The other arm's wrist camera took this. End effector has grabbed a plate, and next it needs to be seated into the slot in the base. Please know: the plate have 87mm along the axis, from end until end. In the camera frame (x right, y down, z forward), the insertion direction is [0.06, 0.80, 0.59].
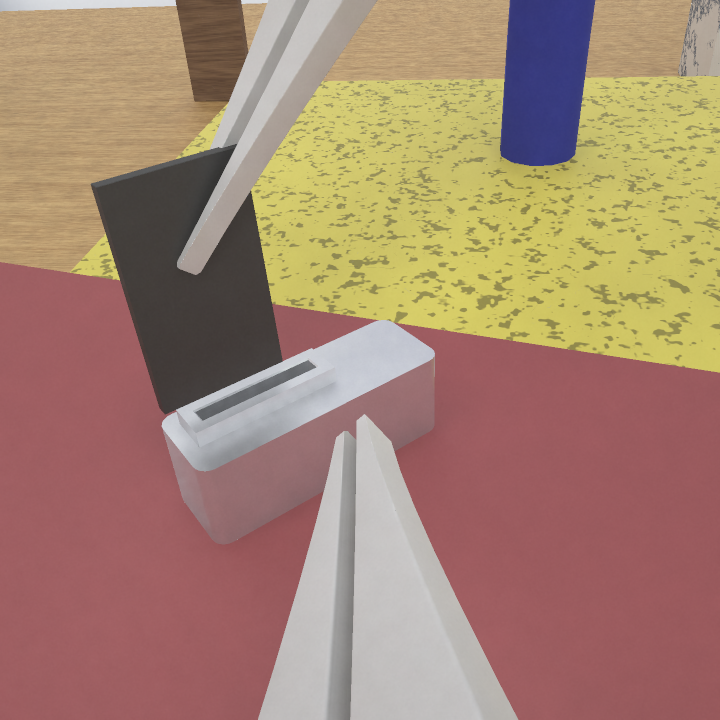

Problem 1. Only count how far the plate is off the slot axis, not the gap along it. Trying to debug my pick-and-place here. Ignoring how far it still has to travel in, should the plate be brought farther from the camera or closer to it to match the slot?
Farther

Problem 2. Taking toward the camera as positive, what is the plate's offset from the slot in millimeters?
4.5 mm

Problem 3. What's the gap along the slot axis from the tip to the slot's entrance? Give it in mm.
8.3 mm

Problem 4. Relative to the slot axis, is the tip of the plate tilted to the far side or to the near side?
Near side

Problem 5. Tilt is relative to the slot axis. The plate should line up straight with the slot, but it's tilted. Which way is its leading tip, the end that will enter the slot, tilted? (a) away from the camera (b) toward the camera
b

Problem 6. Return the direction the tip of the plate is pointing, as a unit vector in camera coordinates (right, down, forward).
[0.10, 0.84, 0.54]

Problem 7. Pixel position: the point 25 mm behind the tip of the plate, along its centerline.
[209, 329]

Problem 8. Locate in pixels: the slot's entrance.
[257, 387]

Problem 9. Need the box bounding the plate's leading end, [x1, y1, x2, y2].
[159, 356, 282, 415]

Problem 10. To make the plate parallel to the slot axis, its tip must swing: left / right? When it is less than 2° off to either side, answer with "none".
none

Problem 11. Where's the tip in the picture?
[223, 384]
